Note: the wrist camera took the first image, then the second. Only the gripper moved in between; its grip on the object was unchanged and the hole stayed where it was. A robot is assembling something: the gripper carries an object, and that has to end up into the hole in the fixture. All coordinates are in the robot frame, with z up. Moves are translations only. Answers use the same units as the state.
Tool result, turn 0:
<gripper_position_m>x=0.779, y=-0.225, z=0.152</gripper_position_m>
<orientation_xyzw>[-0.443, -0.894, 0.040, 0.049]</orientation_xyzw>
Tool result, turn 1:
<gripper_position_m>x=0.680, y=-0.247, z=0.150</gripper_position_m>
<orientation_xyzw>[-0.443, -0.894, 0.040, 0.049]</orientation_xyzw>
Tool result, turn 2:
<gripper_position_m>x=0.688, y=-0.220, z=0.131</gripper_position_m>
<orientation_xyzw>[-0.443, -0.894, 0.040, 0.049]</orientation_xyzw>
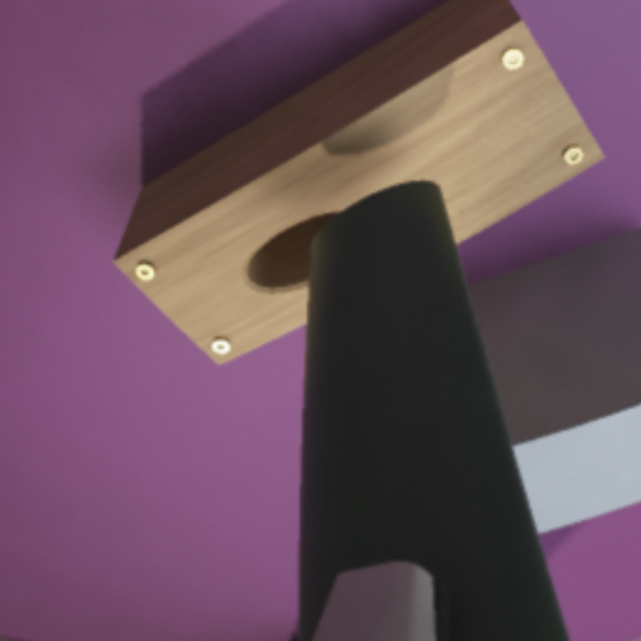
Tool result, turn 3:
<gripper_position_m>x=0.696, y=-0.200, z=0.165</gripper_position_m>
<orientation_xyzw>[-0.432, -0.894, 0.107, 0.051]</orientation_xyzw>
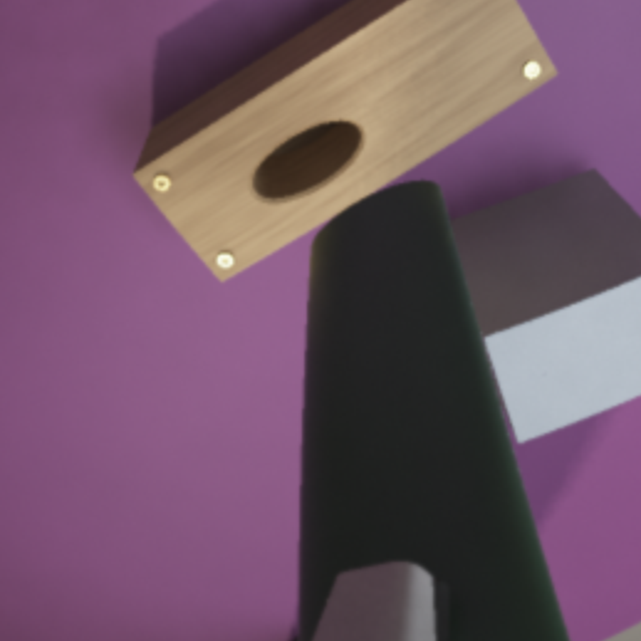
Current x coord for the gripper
0.696 m
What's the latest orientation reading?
[-0.432, -0.894, 0.107, 0.051]
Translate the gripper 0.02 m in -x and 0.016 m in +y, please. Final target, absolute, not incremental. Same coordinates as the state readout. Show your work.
Now at x=0.696, y=-0.200, z=0.165
Move by x=-0.020, y=0.016, z=0.000
x: 0.696 - 0.020 = 0.676
y: -0.200 + 0.016 = -0.184
z: 0.165 + 0.000 = 0.165
=> x=0.676, y=-0.184, z=0.165
